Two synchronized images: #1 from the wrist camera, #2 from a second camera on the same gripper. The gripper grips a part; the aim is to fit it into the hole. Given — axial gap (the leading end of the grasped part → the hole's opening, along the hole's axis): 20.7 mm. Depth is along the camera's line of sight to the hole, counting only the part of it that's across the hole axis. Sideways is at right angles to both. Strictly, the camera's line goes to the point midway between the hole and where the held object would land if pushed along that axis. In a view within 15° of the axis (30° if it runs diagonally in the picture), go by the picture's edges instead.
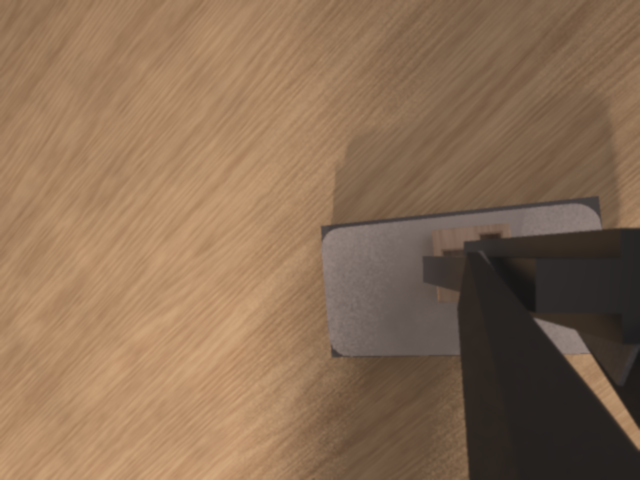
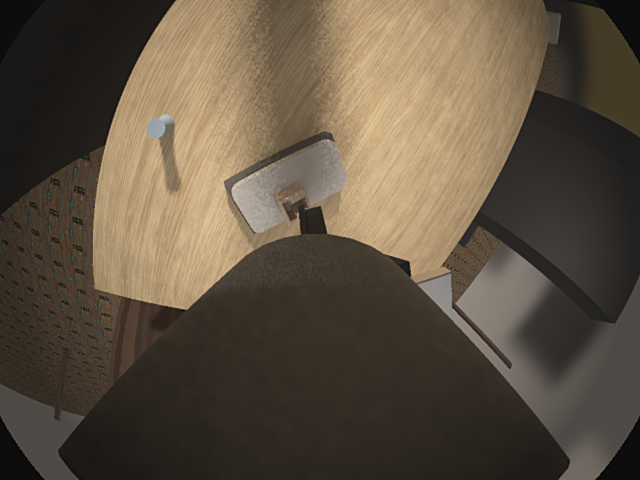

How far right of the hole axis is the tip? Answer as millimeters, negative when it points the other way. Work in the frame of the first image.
-8.0

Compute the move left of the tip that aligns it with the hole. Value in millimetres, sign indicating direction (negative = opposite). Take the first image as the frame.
-8.0

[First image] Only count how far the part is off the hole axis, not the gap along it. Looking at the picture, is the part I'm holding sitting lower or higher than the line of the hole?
lower

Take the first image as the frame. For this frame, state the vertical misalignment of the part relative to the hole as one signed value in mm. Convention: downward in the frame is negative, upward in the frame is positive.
-1.3 mm

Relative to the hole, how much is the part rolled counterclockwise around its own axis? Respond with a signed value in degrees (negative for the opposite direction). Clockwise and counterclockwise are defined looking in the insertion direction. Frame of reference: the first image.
-5

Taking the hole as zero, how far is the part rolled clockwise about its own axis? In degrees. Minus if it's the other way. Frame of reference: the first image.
5

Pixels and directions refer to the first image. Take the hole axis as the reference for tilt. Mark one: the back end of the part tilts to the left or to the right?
right

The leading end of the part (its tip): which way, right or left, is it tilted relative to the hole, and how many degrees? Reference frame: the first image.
Left, 18°

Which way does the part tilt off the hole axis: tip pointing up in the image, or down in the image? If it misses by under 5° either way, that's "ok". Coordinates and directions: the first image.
ok
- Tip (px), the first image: [450, 269]
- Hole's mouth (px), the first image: [473, 263]
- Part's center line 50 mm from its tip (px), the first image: [508, 275]
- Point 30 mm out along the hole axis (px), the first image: [474, 266]
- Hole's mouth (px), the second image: [296, 207]
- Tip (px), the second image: [311, 212]
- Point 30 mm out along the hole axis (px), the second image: [307, 221]
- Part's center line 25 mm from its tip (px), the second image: [314, 228]
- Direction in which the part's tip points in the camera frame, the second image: [-0.12, -0.65, 0.75]
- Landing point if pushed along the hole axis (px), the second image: [303, 203]
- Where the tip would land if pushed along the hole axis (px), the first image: [452, 266]
